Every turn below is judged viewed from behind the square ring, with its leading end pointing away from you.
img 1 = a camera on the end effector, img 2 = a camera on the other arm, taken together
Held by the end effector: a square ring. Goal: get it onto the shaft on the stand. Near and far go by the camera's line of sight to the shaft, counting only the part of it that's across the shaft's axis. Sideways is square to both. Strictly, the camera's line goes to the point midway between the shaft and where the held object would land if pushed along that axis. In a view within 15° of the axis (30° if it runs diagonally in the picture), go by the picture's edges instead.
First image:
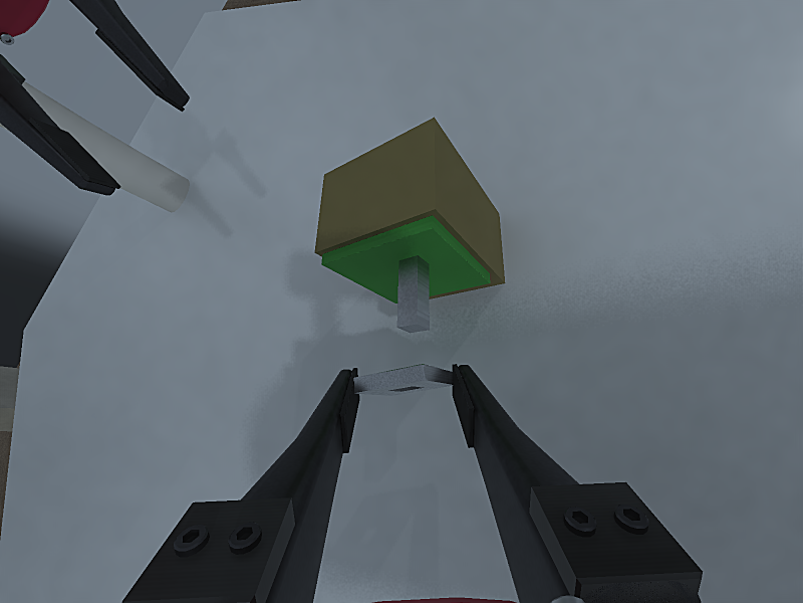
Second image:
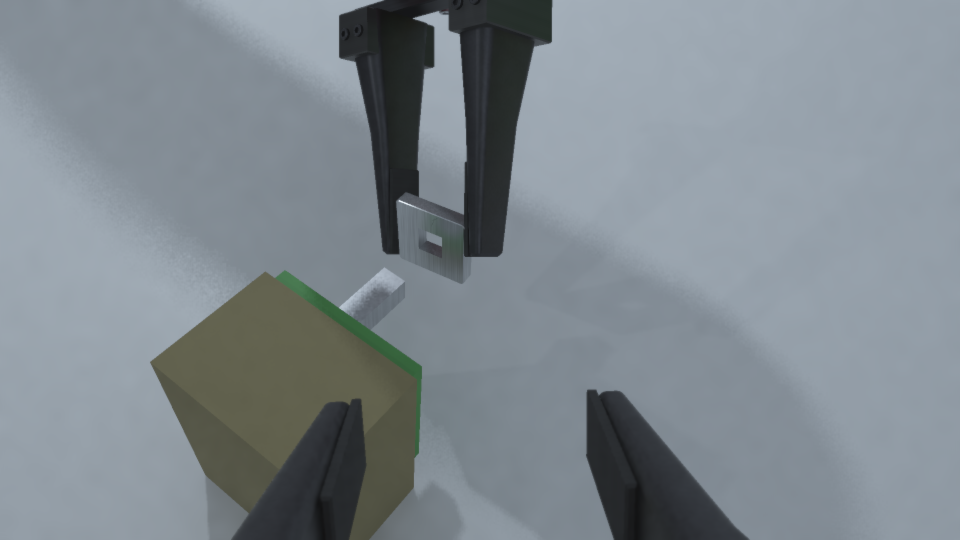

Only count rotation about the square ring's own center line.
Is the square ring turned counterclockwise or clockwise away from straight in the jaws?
Counterclockwise
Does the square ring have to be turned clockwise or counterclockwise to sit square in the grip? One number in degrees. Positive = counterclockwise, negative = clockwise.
-27
